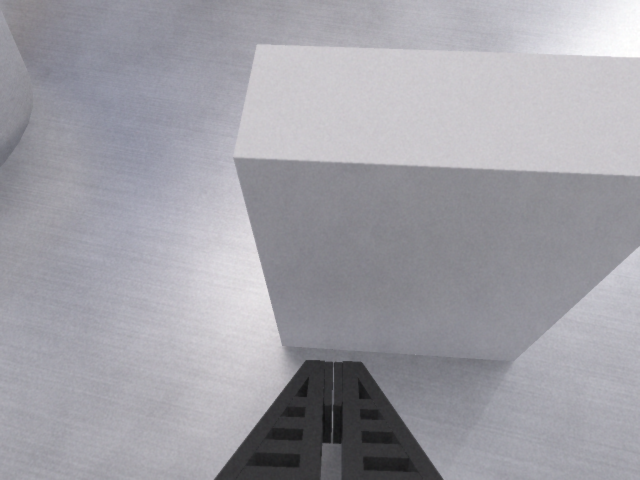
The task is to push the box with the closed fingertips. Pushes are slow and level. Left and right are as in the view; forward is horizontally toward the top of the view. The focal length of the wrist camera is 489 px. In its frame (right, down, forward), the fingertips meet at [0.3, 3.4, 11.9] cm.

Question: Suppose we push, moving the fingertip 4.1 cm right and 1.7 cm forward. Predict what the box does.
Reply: It slides, and turns counterclockwise by about 10° (seen from above).

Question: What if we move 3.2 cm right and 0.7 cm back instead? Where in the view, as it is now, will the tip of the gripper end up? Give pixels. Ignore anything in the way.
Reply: [469, 406]

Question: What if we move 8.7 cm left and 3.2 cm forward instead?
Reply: [18, 265]

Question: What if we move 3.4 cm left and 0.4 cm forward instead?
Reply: [197, 363]

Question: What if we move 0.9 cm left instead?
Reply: [296, 379]

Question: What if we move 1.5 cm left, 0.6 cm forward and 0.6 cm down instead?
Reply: [275, 362]

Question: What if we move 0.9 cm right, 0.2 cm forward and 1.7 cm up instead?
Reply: [376, 348]
